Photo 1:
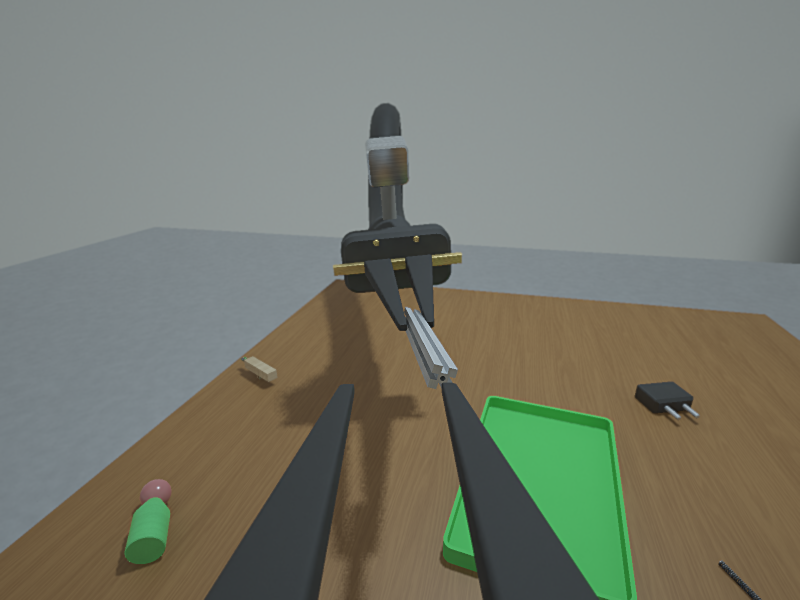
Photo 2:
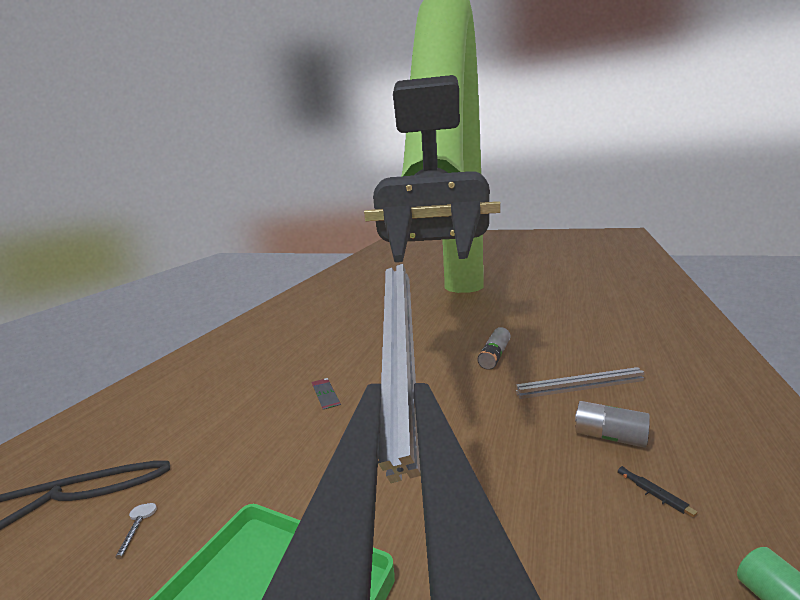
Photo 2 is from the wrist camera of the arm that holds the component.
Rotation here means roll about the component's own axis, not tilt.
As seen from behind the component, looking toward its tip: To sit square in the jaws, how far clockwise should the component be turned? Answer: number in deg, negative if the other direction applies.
21
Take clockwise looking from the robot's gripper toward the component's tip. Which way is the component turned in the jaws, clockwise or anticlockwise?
Anticlockwise
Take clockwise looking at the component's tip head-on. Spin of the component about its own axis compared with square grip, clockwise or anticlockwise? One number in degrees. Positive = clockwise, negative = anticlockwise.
21
